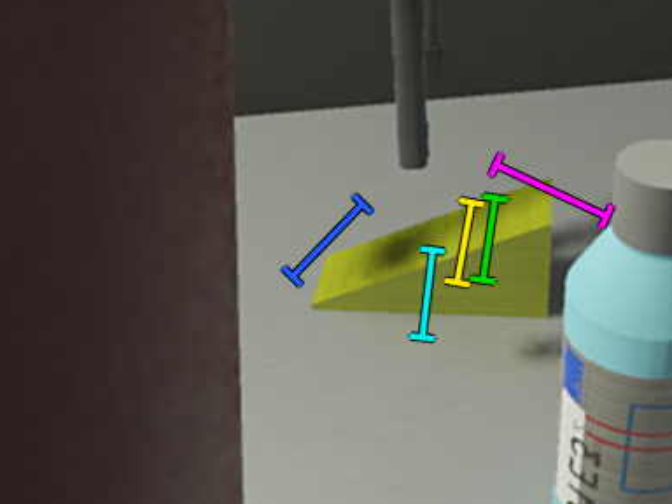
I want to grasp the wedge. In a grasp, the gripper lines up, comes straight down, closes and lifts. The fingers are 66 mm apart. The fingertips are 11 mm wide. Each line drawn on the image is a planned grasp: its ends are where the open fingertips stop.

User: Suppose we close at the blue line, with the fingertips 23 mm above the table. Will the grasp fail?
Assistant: Yes.
